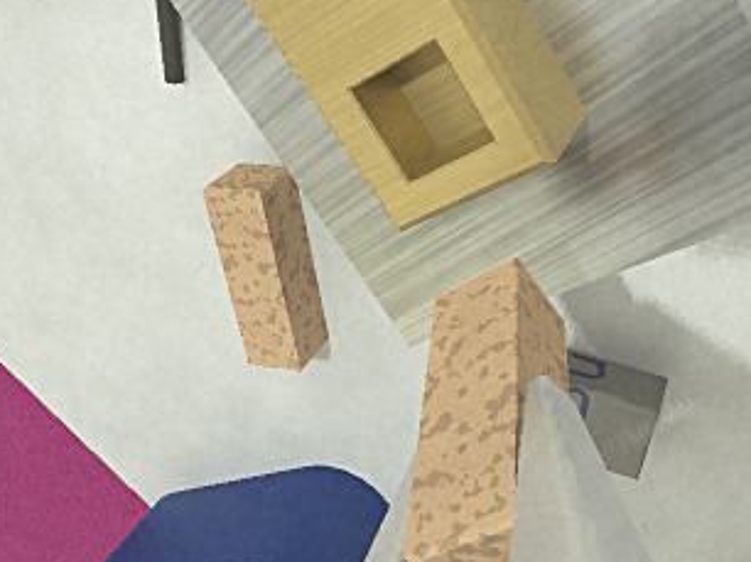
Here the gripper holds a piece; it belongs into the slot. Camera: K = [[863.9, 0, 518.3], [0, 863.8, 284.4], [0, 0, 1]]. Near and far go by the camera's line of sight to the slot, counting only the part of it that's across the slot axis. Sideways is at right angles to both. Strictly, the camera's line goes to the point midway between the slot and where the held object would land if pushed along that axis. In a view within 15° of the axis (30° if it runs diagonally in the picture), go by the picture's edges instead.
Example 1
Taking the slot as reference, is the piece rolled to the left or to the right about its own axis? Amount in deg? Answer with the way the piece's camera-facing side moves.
1° right

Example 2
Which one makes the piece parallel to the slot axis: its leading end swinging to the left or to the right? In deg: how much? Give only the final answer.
17° right

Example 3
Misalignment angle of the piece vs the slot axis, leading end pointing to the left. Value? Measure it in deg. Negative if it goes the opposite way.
17

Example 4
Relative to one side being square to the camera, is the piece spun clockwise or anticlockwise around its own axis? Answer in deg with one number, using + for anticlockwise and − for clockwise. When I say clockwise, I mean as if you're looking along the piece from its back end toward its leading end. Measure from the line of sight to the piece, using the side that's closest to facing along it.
33

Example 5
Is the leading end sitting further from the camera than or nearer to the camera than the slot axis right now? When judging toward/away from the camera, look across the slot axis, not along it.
Further

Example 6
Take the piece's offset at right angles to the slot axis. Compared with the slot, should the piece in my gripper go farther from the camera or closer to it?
It should go closer to the camera.

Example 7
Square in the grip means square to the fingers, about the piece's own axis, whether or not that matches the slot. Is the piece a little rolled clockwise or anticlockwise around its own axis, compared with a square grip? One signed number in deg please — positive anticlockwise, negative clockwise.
-8
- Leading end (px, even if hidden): (501, 306)
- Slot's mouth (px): (420, 116)
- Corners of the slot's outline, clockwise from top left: (349, 90), (434, 41), (493, 142), (408, 183)
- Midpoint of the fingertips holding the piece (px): (495, 422)
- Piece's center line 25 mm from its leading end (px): (498, 409)
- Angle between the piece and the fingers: 0°
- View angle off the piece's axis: 39°
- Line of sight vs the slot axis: 31°
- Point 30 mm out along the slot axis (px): (337, 192)
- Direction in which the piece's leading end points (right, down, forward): [0.00, -0.61, 0.79]
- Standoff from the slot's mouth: 5.0 mm
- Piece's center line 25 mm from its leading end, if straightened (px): (451, 393)
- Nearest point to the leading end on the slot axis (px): (409, 127)
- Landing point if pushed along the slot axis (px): (509, 291)
